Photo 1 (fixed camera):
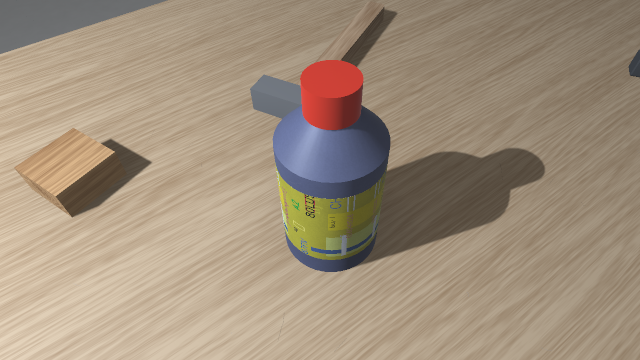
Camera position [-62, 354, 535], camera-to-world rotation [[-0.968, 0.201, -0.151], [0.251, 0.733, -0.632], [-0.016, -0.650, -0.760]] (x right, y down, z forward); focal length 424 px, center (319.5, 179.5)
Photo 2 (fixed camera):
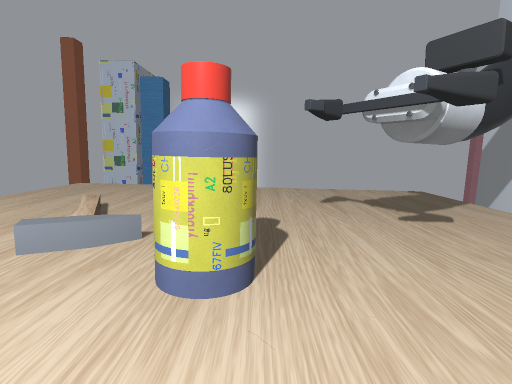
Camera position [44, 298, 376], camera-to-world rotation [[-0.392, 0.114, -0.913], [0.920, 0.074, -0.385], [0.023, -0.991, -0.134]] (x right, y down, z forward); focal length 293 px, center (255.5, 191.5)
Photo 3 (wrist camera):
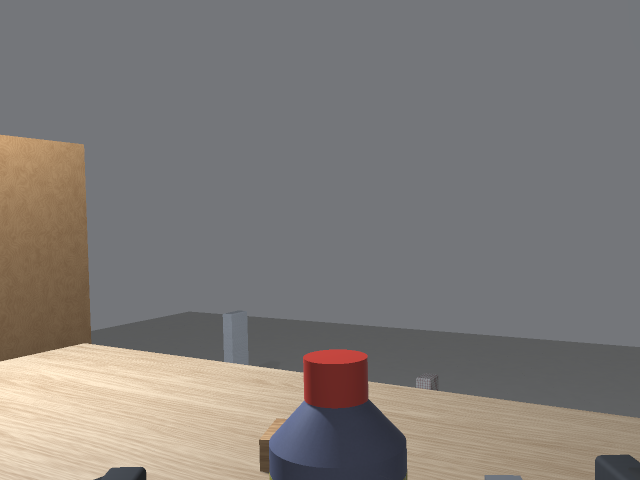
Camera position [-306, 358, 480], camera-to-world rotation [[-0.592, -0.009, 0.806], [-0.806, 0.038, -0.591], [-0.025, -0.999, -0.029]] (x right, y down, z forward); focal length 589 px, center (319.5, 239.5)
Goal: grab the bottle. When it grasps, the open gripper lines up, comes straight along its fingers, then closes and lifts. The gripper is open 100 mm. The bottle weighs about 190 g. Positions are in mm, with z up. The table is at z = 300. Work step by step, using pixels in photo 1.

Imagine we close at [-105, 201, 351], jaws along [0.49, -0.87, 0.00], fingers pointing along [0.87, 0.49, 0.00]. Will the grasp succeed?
Open fingertips: [275, 134] and [400, 229]
Their height above the table: 51 mm
Way in: clear.
The fingers overlap it by 27 mm from their tips.
Width at the pads: 58 mm
Once gripped, the pads press on it about 10° from head-on.
Weight: about 190 g
Center of mass: [331, 182]
The pads can hold that.
Answer: Yes.
